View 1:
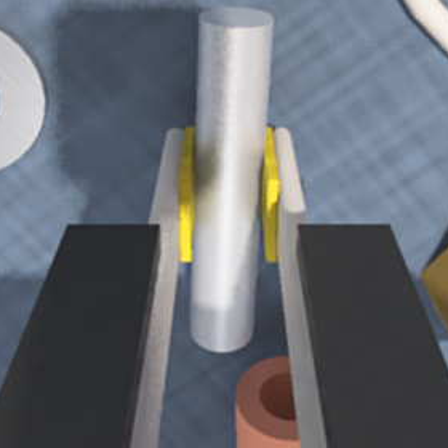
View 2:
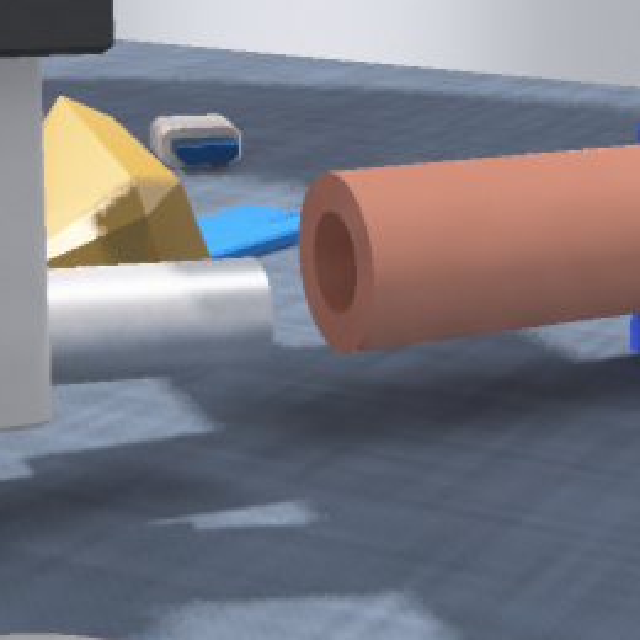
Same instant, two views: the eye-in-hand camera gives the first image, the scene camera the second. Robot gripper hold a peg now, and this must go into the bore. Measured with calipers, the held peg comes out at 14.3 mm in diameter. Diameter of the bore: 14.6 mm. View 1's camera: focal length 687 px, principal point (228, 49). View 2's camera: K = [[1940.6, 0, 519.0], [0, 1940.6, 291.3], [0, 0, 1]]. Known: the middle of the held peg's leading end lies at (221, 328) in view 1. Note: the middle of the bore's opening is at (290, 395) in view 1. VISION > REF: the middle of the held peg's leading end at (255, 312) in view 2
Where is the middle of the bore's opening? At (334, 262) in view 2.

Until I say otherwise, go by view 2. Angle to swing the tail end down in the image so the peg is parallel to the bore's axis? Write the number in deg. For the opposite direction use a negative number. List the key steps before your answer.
Tip at (255, 312)
20 mm back along its center line: (100, 324)
If it were straight, that would be at (103, 331)
The difference has a component of 7.7 px up in the image
At about 8.07 px/mm, that's 7.7 / 8.07 = 1.0 mm
Its tail end leans asin(1.0 / 20) = 3° that way, so its tip points down in the image
So: 3
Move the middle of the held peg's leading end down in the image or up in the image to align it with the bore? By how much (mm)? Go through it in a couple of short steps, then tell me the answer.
Tip at (255, 312), bore at (334, 262)
Gap along the axis ≈ 18.3 mm
Pushed straight in, it lands at (383, 297)
Its miss has a component of 39.7 px down in the image
Scale that way ≈ 7.33 px/mm
Offset = 39.7 / 7.33 = 5.4 mm
So: up, 5.4 mm
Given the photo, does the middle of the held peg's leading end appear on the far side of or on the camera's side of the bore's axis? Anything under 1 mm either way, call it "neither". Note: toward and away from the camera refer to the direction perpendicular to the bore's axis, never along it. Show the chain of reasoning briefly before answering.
View 2: tip at (255, 312), bore at (334, 262)
View 1: tip at (221, 328), bore at (290, 395)
Let g be the gap along the axis, d the offset away from view 2's camera, and s the offset downward in view 2
s ≈ 5.4 mm
In view 2 it looks 10.9 mm out along the axis: 0.92 g + 0.4 d = 10.9
In view 1 it looks -15.6 mm across the axis (right is positive): 0.93 d - 0.37 s = -15.6
Solving: g = 18.2 mm, d = -14.6 mm
So: camera's side
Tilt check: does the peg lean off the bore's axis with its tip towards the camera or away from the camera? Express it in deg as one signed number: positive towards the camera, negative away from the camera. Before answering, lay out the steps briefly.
If it were straight, the peg would be seen about 69° from end-on
It's seen about 72° from end-on
Its tail end leans 72 - 69 = 3° away from the camera, so its tip points towards the camera
So: 3
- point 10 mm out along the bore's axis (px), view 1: (290, 360)
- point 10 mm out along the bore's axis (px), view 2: (268, 270)
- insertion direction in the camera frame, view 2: [0.87, -0.11, 0.48]
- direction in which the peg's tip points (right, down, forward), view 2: [0.90, -0.06, 0.43]
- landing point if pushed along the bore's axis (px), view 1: (223, 393)
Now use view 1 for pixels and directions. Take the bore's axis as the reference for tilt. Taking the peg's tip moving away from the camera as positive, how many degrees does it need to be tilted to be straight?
-2°
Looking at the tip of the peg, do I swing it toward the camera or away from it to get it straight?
Toward
